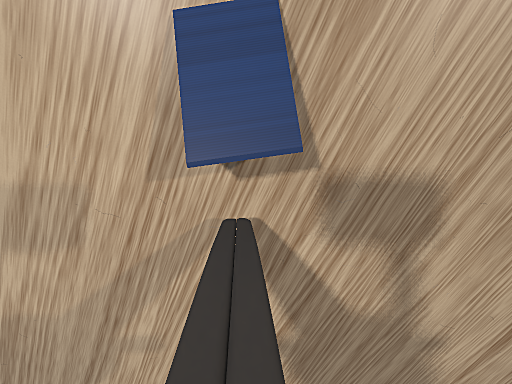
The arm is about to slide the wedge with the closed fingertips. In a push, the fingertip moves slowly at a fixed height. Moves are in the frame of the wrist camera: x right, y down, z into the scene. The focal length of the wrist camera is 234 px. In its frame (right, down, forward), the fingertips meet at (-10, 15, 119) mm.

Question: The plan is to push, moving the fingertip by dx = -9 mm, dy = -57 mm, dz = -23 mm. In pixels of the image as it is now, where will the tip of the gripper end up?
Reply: (210, 89)

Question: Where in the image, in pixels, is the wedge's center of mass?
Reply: (238, 99)

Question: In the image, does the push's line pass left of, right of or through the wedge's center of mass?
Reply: Left of it

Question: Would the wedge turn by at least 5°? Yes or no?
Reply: Yes
